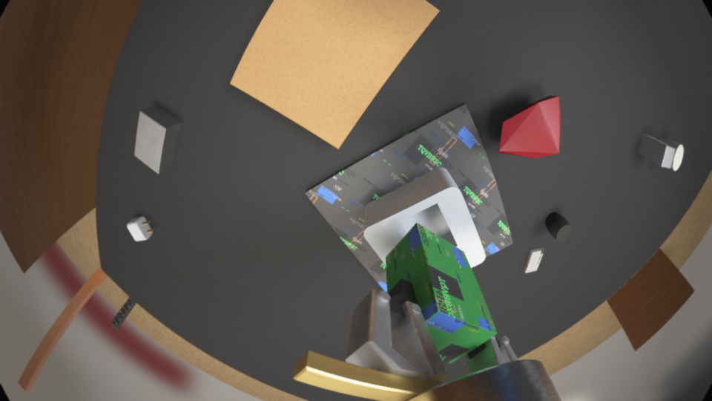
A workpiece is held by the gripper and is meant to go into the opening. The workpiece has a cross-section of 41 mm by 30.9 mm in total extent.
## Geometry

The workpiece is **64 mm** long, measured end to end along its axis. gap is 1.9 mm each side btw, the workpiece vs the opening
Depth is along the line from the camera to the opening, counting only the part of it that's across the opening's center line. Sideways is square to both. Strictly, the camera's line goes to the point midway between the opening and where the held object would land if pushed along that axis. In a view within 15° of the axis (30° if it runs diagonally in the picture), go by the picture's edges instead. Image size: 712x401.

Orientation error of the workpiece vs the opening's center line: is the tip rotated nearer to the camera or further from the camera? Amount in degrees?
Further, 2.2°
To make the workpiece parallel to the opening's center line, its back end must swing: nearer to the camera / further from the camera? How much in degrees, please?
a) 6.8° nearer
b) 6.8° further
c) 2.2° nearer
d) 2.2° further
d
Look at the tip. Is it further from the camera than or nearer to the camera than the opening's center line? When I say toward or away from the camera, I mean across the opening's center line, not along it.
Nearer
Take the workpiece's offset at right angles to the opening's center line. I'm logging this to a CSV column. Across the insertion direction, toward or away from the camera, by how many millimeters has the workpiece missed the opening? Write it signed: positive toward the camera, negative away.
9
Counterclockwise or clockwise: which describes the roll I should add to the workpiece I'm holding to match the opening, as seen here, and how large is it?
Clockwise, 25.9°.
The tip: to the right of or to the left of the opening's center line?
Left
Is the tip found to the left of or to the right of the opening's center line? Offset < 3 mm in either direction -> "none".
Left
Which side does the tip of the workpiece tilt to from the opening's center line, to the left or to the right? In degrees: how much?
Left, 1.4°
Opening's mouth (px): (427,235)
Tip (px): (425,254)
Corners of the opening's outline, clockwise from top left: (393,224), (437,203), (457,245), (418,263)
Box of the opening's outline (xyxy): [393, 203, 457, 263]
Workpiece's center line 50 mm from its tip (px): (440,318)
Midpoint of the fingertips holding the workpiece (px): (435,303)
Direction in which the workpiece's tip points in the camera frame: [0.06, -0.45, 0.89]
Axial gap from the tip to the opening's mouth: 29 mm
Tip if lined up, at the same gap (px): (434,262)
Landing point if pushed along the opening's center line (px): (419,227)
